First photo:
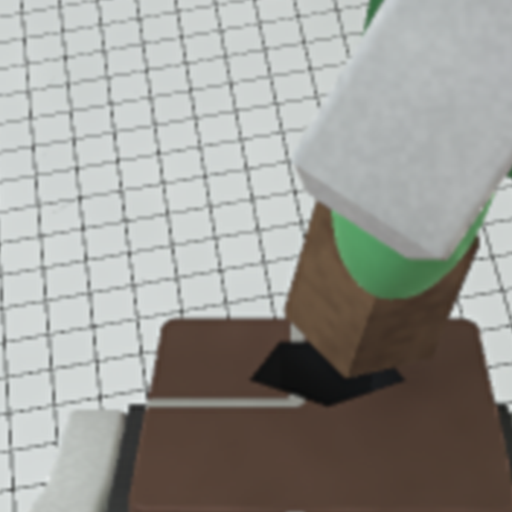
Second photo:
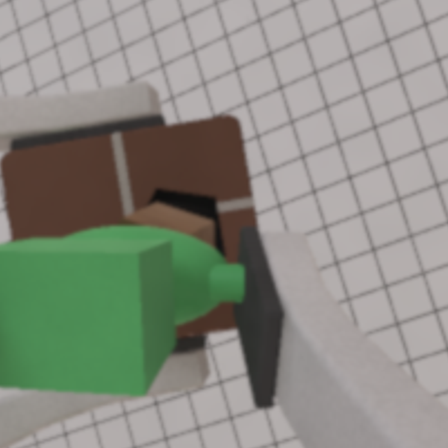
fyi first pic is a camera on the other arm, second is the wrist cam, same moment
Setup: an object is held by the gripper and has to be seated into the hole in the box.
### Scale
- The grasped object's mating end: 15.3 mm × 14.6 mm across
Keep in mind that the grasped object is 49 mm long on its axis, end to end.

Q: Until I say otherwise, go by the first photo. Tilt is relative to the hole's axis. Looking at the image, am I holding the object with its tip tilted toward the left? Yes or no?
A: Yes
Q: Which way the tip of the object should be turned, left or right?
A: It should be turned to the right.
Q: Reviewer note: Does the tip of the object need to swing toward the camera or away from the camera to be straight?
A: The tip needs to swing 22.8° toward the camera.
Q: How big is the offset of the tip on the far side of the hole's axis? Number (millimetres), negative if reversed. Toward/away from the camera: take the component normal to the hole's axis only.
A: -1
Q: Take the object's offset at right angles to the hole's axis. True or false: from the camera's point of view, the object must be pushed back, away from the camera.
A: True
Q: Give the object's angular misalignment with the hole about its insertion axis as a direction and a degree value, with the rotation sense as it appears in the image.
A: clockwise 9.4 deg
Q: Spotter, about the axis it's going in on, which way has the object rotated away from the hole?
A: Clockwise
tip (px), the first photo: (360, 321)
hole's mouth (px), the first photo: (327, 369)
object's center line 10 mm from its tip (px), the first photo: (386, 250)
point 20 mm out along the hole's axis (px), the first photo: (329, 179)
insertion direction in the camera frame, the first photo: [0.01, 0.85, 0.53]
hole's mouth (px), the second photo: (179, 233)
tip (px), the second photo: (175, 250)
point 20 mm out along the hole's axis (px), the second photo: (185, 217)
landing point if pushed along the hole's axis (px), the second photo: (174, 254)
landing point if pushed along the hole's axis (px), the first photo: (359, 375)
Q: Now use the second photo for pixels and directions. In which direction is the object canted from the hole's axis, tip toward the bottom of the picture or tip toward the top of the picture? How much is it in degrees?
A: 15.4° up
